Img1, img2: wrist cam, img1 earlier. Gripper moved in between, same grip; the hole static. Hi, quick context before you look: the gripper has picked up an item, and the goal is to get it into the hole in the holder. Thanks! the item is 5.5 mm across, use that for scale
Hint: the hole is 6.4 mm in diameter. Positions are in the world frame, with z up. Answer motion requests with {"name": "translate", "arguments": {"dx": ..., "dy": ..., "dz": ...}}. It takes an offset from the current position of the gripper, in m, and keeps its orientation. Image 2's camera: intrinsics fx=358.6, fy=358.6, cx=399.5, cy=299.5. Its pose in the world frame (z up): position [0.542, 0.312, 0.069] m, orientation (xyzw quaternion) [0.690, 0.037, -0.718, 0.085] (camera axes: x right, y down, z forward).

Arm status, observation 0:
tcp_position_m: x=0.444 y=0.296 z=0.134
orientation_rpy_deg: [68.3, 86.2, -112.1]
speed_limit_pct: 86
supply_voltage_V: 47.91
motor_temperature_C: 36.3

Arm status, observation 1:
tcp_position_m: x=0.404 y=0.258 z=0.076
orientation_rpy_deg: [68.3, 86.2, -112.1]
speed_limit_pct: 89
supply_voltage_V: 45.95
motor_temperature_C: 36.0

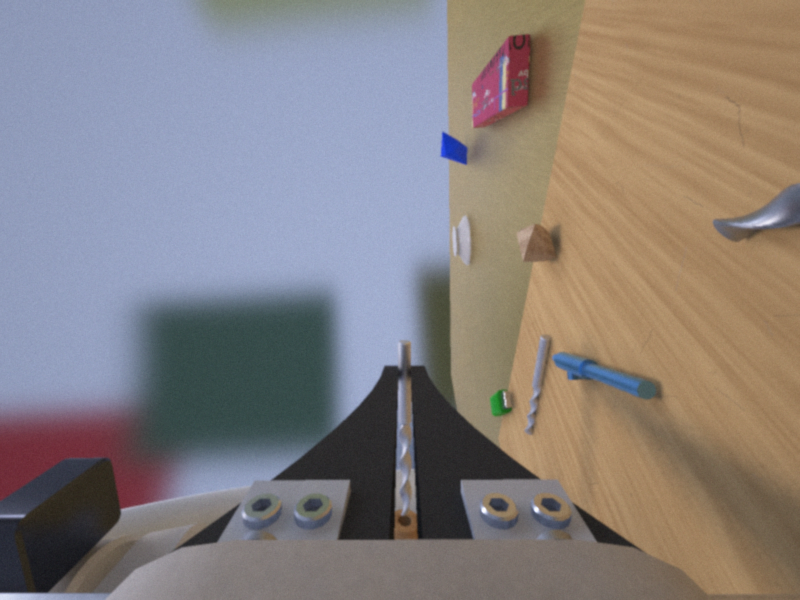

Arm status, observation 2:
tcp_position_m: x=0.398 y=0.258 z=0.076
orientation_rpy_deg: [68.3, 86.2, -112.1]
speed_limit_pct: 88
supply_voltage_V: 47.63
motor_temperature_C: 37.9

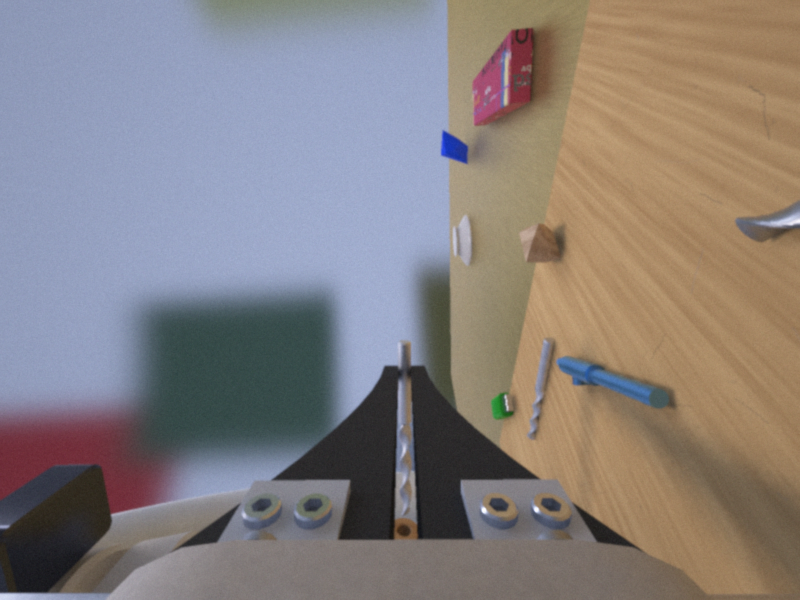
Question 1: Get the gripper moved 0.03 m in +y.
{"name": "translate", "arguments": {"dx": 0.000, "dy": 0.030, "dz": 0.000}}
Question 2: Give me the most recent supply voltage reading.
47.63 V
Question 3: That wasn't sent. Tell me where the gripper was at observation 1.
x=0.404 y=0.258 z=0.076
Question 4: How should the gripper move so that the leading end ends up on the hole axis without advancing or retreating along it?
{"name": "translate", "arguments": {"dx": -0.001, "dy": 0.000, "dz": 0.000}}
